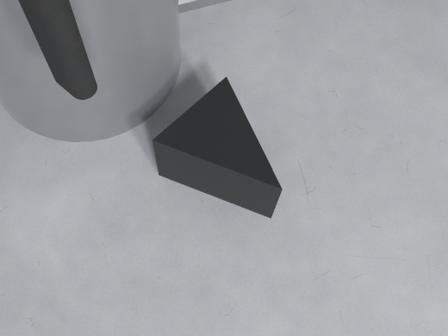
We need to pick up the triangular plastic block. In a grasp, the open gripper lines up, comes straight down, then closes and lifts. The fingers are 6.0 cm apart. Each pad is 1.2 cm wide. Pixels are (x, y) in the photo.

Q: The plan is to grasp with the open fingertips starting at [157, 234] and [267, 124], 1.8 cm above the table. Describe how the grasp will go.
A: It's held firmly, and lifts cleanly.
